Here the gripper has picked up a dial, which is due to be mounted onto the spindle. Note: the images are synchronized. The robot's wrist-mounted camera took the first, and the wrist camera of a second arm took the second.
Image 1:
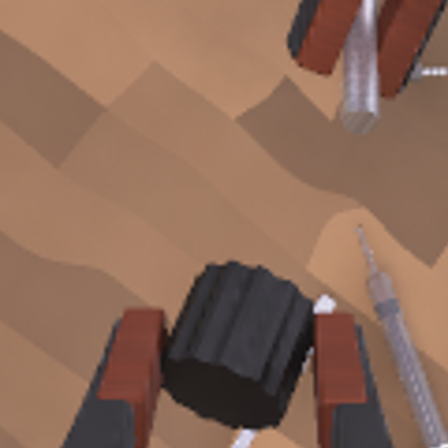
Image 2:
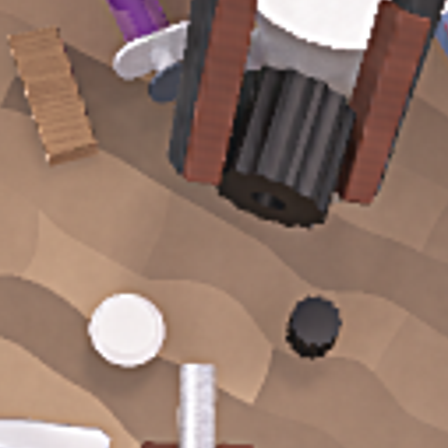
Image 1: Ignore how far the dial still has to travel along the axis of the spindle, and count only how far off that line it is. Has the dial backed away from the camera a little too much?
Yes
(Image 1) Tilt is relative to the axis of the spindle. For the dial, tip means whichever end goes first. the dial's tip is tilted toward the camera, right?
no
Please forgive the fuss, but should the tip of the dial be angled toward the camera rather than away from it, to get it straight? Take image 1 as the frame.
Yes
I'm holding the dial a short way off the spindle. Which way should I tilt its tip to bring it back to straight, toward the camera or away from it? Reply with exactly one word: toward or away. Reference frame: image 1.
toward
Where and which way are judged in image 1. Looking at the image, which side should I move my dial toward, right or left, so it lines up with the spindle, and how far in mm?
Right, 16.3 mm
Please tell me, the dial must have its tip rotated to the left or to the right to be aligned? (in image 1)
To the left.
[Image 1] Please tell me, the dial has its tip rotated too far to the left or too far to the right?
Too far to the right.
